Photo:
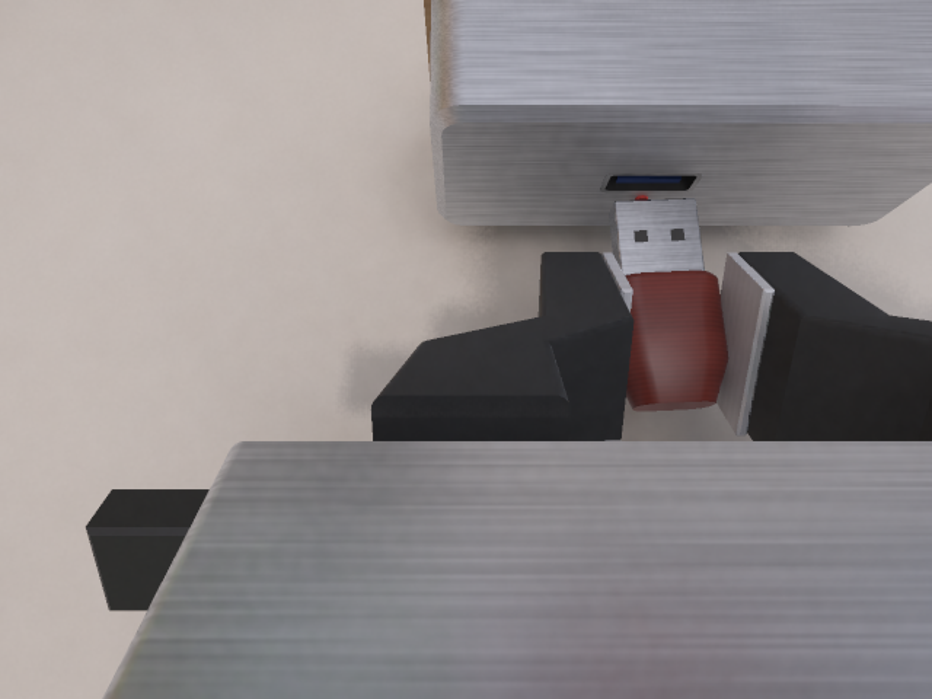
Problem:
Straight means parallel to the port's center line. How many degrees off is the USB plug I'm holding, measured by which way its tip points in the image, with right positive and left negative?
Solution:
-3°
